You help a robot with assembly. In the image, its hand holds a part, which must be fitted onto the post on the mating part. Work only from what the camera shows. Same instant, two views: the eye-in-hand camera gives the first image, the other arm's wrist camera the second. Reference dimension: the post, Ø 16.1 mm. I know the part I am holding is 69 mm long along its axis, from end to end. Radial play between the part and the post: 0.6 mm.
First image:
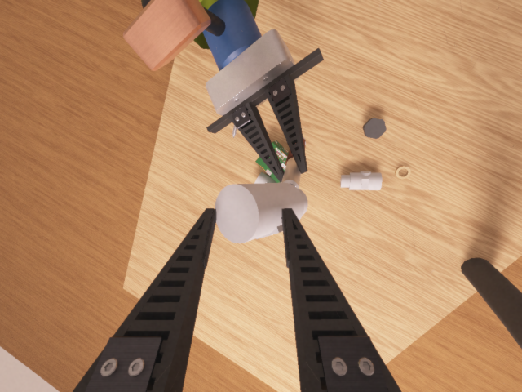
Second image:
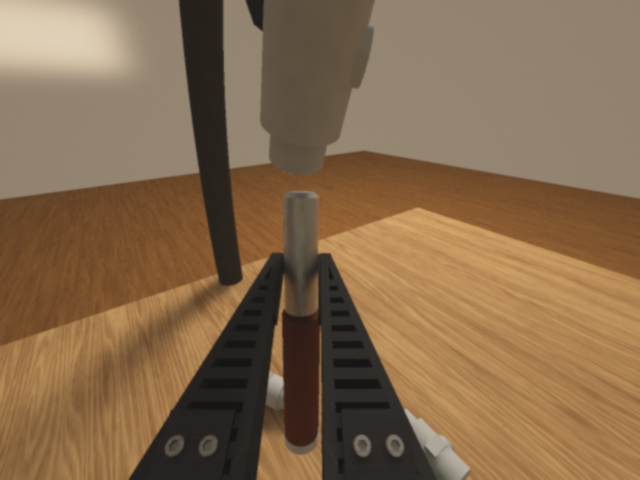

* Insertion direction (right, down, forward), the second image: [-0.01, 0.97, 0.25]
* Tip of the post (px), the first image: (289, 189)
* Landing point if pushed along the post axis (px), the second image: (296, 190)
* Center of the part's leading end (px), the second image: (296, 159)
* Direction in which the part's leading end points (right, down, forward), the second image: [-0.19, 0.67, 0.72]
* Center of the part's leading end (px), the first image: (293, 202)
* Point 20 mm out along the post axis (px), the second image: (300, 144)
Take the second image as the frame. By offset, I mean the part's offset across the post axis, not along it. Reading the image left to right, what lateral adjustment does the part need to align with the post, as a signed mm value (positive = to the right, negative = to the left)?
+2 mm
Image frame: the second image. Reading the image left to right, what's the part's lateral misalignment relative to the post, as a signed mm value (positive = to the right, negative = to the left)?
-2 mm
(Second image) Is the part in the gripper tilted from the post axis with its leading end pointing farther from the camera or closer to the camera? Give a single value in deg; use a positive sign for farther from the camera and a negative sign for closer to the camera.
33
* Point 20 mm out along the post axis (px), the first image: (286, 201)
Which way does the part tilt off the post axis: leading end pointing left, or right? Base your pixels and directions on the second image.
Left
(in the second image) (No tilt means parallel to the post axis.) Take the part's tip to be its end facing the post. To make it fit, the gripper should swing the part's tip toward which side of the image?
Right
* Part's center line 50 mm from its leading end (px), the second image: (316, 21)
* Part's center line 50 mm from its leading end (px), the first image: (256, 209)
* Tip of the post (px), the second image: (300, 192)
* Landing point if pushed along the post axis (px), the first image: (295, 194)
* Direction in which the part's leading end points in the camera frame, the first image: [0.59, -0.06, 0.80]
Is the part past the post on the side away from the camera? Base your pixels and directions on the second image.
Yes
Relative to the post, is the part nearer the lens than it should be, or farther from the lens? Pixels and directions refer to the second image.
Farther
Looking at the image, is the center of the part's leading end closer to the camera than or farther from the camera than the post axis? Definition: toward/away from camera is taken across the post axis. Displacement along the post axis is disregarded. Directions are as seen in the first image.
Farther
